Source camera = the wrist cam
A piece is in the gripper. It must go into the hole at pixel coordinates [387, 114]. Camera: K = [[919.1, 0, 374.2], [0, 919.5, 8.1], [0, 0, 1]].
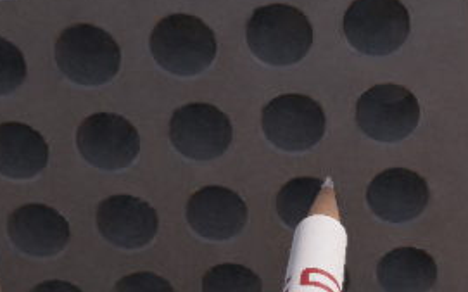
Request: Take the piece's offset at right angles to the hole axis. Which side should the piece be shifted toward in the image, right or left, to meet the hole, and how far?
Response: Right, 12.8 mm
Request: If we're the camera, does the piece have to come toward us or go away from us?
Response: toward us
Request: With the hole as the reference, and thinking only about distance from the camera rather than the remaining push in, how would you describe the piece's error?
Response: Further from the camera than the target
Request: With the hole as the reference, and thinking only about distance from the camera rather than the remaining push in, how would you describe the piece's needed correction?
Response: Closer to the camera
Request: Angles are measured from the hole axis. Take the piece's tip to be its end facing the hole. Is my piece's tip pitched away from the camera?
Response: Yes.
